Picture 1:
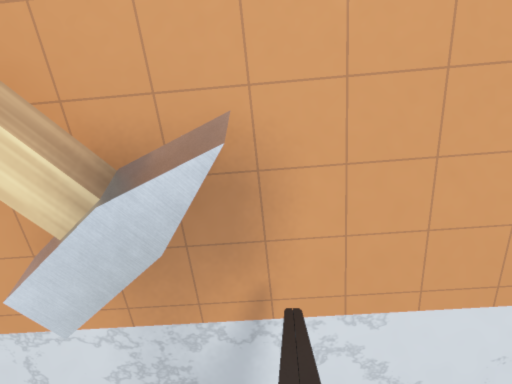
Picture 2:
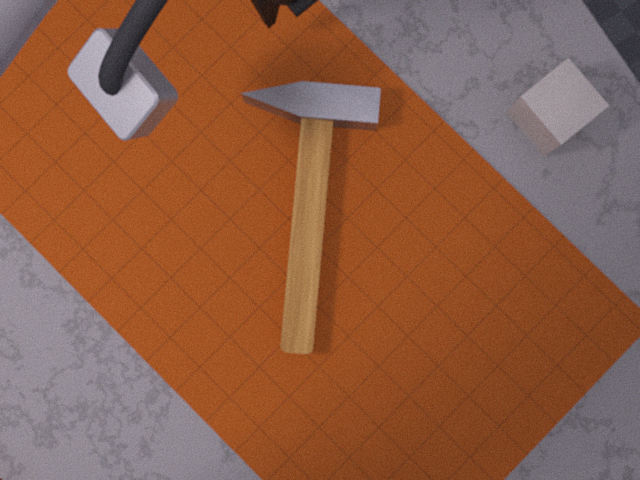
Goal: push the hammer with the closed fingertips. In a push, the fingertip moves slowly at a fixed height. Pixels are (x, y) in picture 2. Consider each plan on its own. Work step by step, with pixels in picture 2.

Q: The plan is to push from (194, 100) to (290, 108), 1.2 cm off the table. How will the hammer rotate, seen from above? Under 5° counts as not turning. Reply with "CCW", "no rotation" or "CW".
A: Center of mass: (321, 118)
Looking along the push, its line passes 0.6 cm left of the center of mass.
Pushing on the left turns it clockwise.
Answer: CW

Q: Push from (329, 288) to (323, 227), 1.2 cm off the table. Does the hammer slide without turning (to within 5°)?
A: Center of mass: (321, 118)
Looking along the push, its line passes 0.7 cm left of the center of mass.
The fingertip meets that side 80° from head-on, so it slides along it, and the force ends up near the center of mass.
Answer: Yes.
